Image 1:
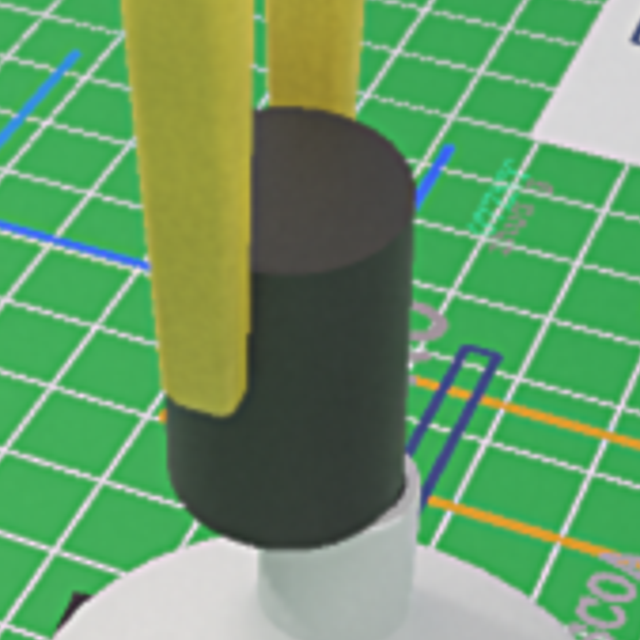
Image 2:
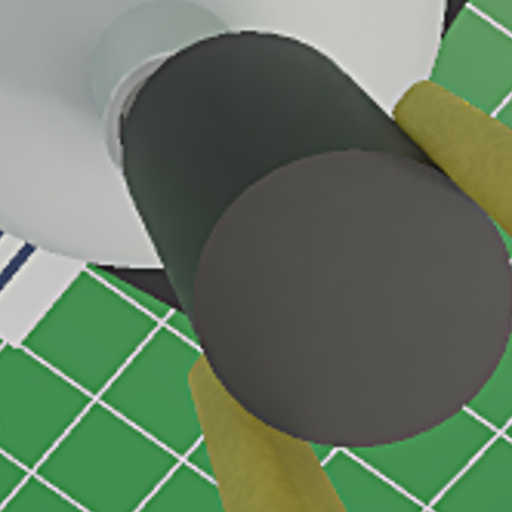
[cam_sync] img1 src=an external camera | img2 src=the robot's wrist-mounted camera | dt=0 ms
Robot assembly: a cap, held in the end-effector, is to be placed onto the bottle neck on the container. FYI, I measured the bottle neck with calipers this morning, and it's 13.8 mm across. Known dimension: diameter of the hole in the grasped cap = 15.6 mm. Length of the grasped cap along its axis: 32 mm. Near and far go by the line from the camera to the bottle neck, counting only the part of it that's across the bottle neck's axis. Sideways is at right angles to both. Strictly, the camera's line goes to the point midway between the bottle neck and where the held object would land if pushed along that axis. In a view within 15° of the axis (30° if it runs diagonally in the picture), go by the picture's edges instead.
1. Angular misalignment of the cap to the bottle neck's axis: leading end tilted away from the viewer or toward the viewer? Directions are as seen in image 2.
away
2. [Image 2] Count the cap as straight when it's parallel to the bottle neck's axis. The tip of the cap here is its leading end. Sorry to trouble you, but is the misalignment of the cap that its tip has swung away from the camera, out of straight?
Yes
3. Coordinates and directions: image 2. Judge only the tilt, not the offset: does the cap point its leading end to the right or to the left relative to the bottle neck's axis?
left
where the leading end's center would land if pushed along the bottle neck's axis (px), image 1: (284, 473)
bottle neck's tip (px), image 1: (341, 477)
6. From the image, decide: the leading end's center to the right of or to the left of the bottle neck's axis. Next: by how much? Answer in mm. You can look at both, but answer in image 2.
right, 4 mm
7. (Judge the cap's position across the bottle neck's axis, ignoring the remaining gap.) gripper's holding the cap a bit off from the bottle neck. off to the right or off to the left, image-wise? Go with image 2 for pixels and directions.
to the right
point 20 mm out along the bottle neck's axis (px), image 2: (223, 229)
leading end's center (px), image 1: (285, 463)
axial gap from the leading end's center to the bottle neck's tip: 1 mm
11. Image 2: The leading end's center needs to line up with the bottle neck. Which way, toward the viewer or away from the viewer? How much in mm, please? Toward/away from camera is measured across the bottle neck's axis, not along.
toward, 3 mm
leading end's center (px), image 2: (246, 150)
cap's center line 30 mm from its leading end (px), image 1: (286, 202)
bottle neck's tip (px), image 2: (187, 127)
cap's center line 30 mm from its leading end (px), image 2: (346, 291)
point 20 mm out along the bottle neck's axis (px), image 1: (352, 294)
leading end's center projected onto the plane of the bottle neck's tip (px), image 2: (244, 145)
